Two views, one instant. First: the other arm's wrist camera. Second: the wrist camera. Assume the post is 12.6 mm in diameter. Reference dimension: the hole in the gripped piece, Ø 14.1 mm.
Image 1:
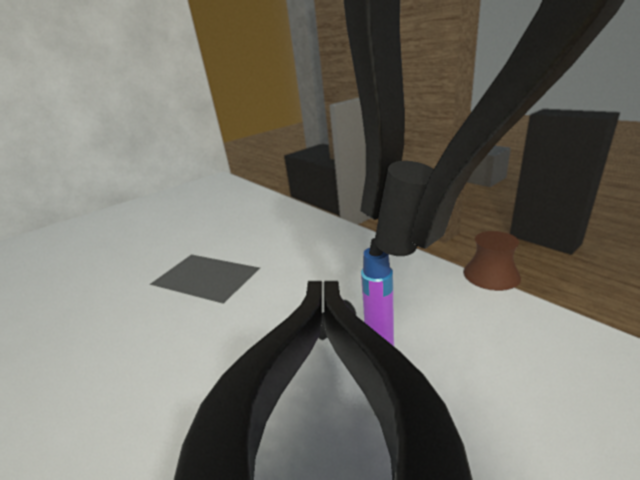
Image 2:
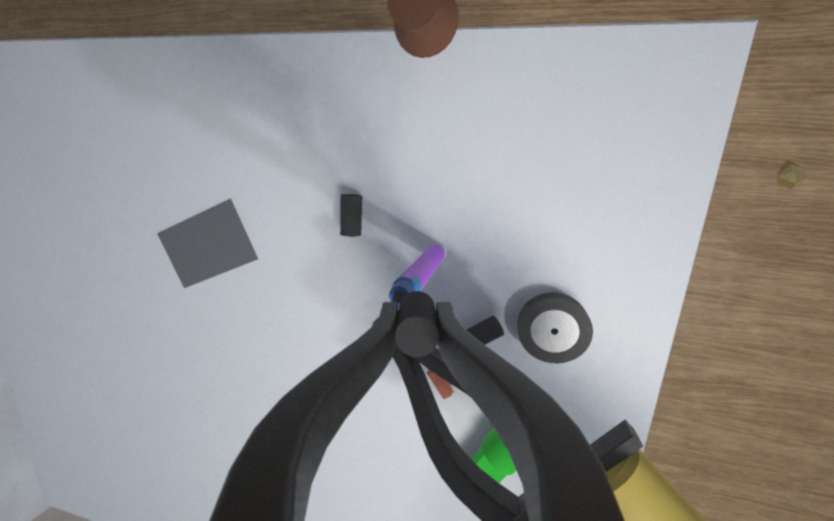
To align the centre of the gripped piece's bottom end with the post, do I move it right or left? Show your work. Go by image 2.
Leading end at (417, 307), post at (395, 300)
Gap along the axis ≈ 3.3 mm
Pushed straight on, it lands at (418, 305)
Its miss has a component of 23.2 px right
Scale that way ≈ 1.94 px/mm
Offset = 23.2 / 1.94 = 12.0 mm
Answer: left
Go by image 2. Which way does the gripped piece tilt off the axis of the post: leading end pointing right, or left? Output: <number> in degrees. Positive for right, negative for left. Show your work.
Leading end at (417, 307)
30 mm back along its center line: (417, 334)
If it were straight, that would be at (399, 334)
The difference has a component of 17.0 px right
At about 2.39 px/mm, that's 17.0 / 2.39 = 7.1 mm
Its tail end leans asin(7.1 / 30) = 14° that way, so its leading end points left
Answer: -14
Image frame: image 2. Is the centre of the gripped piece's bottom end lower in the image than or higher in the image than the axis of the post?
lower
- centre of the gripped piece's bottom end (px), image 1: (395, 242)
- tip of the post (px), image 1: (375, 239)
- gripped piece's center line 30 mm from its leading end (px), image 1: (411, 177)
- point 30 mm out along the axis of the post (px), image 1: (372, 174)
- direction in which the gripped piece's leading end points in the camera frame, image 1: [-0.06, 0.78, 0.62]
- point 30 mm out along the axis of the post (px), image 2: (374, 325)
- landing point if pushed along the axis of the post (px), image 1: (395, 249)
